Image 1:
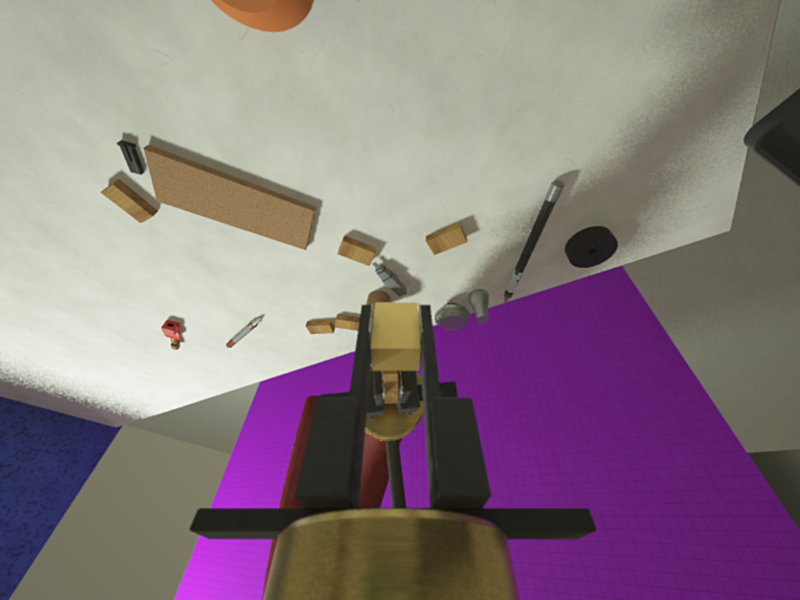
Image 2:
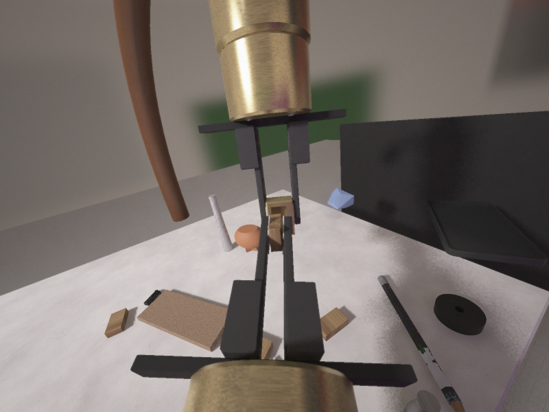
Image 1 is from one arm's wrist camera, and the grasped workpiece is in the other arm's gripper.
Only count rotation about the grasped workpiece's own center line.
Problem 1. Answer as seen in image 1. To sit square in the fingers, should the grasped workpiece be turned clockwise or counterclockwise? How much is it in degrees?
counterclockwise, 7°
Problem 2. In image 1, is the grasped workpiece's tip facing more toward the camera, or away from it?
toward
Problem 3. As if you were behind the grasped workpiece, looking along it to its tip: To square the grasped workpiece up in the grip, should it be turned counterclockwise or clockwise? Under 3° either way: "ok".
clockwise
